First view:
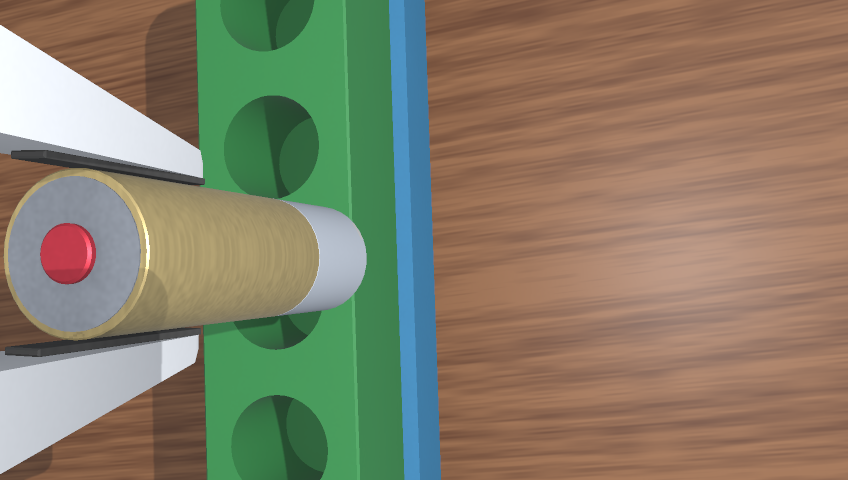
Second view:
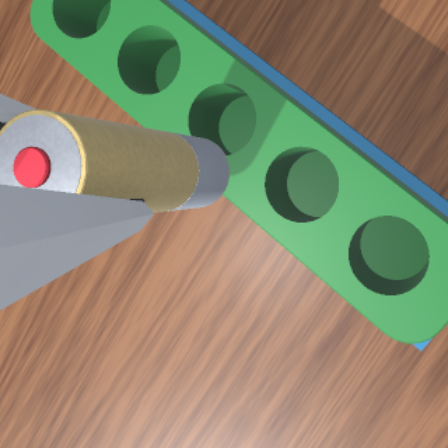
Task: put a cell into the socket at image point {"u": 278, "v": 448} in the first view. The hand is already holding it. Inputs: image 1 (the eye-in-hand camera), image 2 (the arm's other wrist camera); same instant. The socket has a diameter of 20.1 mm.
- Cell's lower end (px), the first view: [318, 258]
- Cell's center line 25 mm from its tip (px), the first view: [251, 257]
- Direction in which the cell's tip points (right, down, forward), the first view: [0.29, 0.03, 0.96]
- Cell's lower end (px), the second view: [197, 172]
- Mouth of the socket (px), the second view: [148, 60]
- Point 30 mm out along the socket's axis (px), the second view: [89, 35]
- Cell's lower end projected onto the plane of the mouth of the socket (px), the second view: [210, 173]
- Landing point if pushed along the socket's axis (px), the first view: [339, 259]
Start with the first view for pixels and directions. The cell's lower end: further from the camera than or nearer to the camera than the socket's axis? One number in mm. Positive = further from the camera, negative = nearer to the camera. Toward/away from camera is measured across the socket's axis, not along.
-20.3
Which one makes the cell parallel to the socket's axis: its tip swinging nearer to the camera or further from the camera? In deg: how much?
0°
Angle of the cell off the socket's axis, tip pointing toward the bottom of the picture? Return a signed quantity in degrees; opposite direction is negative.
0
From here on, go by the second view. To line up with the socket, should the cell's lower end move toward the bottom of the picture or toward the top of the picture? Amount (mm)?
26.6 mm up
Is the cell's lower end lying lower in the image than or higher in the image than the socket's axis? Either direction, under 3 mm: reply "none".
Lower
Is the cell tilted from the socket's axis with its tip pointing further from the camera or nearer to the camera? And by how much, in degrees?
0°
